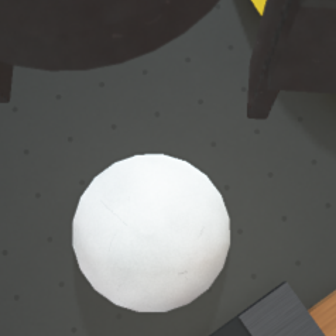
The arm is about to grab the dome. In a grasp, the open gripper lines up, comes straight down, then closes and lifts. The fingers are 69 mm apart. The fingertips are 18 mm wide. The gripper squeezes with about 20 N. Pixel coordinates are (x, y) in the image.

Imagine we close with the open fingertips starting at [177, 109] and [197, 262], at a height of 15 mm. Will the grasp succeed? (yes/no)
no
